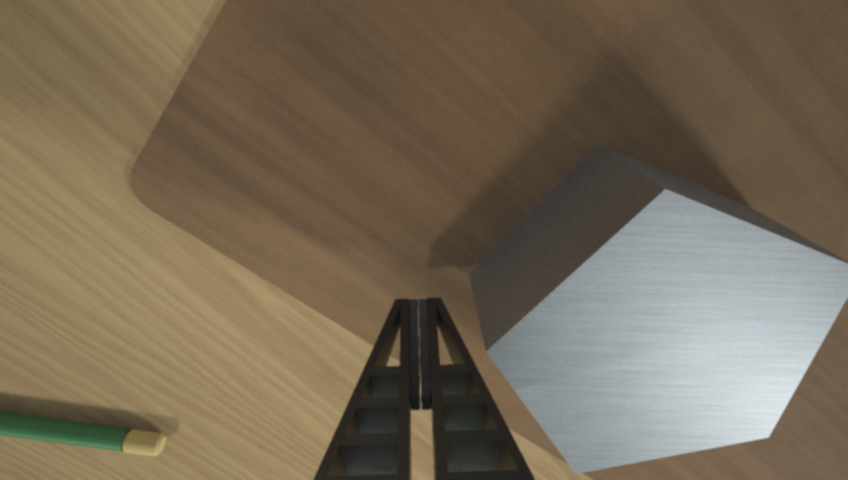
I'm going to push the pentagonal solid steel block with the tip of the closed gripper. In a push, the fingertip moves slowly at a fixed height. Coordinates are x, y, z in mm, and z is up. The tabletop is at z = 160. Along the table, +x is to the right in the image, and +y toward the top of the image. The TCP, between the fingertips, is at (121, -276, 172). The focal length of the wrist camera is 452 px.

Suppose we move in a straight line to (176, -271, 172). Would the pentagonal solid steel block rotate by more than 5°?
Yes.

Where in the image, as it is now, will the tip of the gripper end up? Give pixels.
(608, 290)

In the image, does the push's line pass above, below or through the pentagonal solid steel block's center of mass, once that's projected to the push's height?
Above it
